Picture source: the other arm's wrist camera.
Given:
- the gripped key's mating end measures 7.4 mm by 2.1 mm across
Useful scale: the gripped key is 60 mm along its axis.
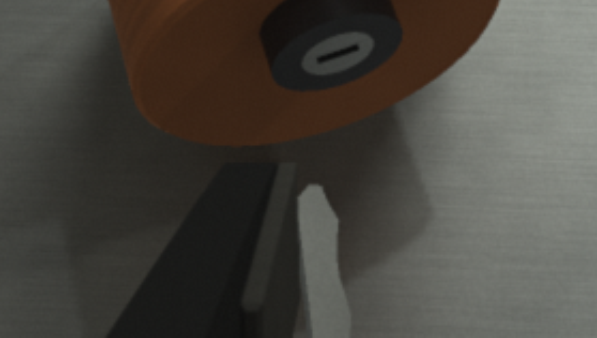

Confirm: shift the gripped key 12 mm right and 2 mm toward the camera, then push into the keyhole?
No. Tilt the gripped key's tail end 9.1° right and 7.0° away from the camera, pivoting on its tip. Turn it 27.1° counterclockwise, as seen from its tail end. Then make that move, and slide it straight in.
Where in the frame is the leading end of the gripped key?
[312, 188]
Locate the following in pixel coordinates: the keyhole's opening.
[337, 53]
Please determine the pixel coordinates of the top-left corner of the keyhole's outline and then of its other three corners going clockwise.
[316, 57], [358, 43], [359, 50], [317, 64]
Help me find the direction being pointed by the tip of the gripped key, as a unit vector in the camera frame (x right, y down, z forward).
[-0.18, -0.71, 0.68]
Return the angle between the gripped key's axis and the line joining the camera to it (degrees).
60.4°
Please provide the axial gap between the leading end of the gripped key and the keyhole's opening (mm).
22 mm
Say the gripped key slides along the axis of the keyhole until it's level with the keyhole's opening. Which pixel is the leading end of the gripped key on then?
[278, 80]
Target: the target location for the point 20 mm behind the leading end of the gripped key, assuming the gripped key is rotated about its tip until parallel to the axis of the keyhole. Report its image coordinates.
[348, 298]
